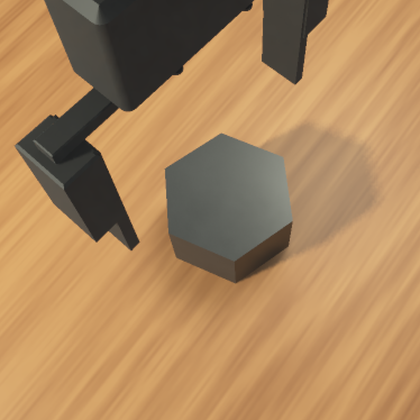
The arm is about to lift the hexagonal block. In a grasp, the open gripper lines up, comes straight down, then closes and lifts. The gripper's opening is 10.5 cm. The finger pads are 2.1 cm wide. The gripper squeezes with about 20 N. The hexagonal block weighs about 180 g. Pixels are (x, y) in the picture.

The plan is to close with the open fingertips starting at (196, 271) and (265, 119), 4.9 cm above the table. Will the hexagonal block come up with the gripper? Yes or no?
No
